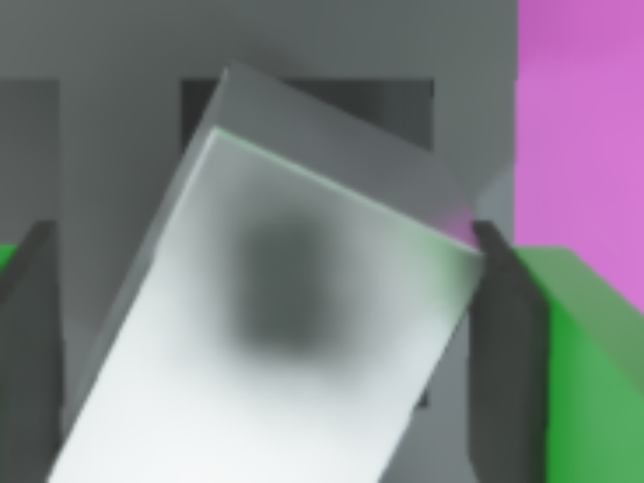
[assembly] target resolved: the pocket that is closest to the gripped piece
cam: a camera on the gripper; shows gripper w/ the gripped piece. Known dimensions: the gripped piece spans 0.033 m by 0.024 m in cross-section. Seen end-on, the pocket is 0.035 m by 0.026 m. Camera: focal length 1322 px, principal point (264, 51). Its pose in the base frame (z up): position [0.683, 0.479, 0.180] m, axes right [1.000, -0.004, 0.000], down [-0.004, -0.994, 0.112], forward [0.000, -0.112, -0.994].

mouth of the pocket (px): (306, 245)
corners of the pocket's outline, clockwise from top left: (180, 79), (433, 79), (428, 407), (182, 407)
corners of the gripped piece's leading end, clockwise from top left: (230, 57), (443, 157), (303, 431), (96, 337)
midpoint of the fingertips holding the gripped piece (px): (264, 337)
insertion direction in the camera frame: [0.00, -0.11, 0.99]
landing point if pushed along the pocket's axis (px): (267, 245)
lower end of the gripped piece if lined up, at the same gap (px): (306, 248)
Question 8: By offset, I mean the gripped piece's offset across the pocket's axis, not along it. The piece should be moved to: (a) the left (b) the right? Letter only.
b
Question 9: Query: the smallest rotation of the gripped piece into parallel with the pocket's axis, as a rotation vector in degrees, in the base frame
[-2, 1, 0]
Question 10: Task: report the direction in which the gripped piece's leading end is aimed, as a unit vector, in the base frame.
[0.01, 0.04, -1.00]
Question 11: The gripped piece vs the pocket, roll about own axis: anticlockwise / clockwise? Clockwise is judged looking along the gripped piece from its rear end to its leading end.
clockwise
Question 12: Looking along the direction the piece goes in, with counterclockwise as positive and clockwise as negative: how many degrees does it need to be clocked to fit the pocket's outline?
25°
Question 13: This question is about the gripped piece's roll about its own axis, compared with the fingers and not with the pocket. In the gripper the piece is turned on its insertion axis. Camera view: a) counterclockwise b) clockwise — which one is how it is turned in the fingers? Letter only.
b
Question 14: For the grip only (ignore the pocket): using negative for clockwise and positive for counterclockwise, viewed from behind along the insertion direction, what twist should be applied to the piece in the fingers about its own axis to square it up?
25°
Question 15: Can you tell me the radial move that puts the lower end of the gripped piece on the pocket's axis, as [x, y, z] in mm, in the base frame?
[4.0, 0.0, 0.0]
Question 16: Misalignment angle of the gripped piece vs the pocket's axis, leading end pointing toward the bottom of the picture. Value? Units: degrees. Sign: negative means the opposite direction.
-2
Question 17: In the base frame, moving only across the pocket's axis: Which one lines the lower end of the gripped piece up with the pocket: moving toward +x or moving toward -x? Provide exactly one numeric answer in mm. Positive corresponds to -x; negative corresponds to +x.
-4.0
